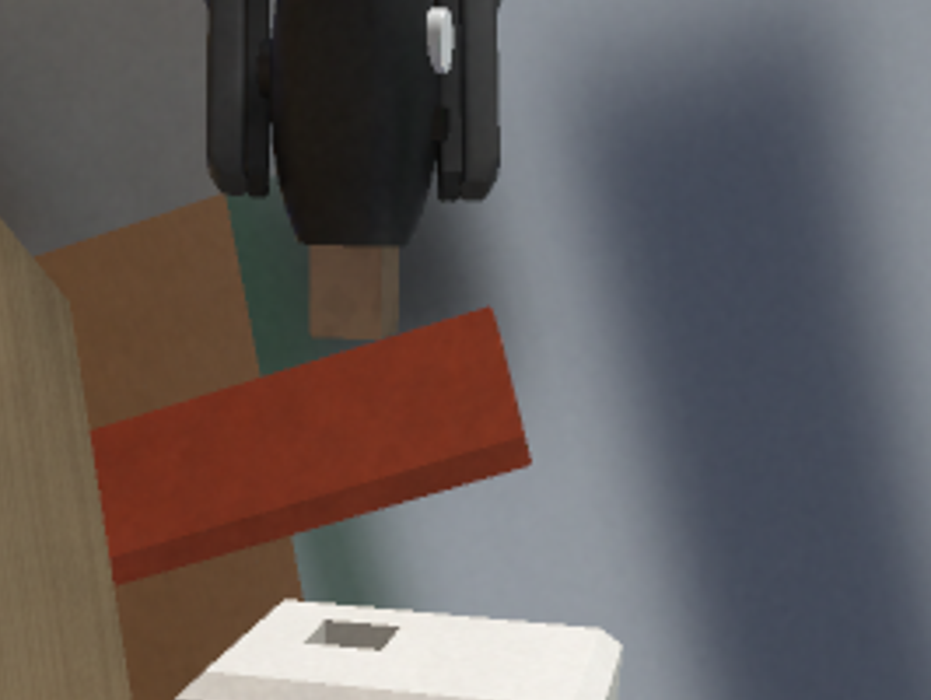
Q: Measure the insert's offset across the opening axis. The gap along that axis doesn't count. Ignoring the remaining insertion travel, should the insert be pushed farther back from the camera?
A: No.
